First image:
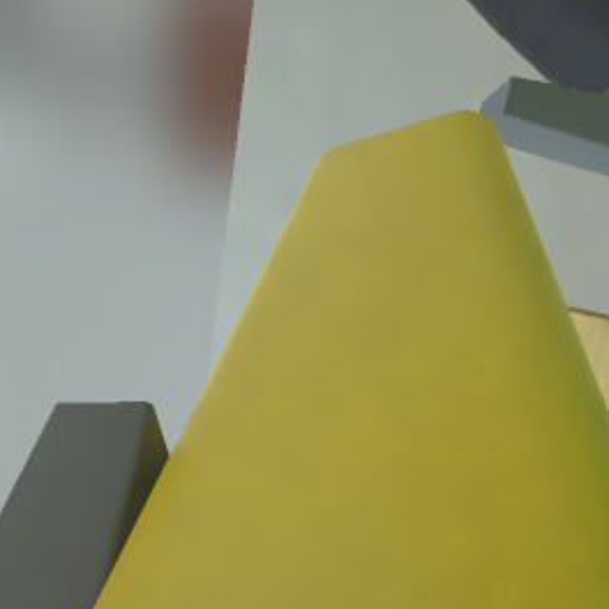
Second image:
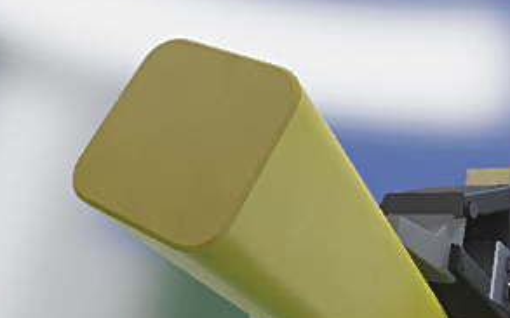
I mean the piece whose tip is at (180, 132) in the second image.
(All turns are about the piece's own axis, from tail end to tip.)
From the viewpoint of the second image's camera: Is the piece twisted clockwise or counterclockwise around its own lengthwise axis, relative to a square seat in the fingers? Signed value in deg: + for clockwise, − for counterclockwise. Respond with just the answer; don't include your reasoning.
14
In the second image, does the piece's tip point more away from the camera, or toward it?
Toward
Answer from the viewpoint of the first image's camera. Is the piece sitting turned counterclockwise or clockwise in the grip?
Counterclockwise
